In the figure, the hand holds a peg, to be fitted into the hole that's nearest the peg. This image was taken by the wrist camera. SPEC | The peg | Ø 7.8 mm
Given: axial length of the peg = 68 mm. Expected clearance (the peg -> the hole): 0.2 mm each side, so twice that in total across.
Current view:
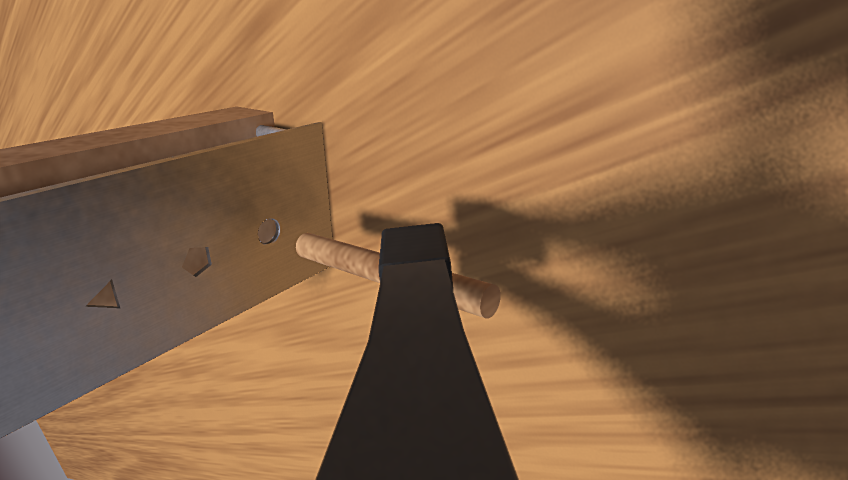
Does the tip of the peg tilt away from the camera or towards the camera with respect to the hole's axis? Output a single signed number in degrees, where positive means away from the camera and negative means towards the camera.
+8

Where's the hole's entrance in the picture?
[269, 231]

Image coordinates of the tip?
[306, 245]

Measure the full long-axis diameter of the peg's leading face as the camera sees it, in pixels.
25

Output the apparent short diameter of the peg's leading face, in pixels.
20

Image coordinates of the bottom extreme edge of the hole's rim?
[264, 243]

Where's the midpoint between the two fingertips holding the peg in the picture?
[417, 273]

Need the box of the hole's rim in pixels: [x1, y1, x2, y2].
[258, 219, 279, 244]

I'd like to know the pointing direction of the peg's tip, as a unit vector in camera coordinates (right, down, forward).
[-0.74, -0.17, 0.65]

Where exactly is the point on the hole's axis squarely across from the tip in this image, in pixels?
[306, 244]

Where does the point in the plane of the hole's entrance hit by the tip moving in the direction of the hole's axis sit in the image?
[269, 232]

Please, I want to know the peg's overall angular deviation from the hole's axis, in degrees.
8
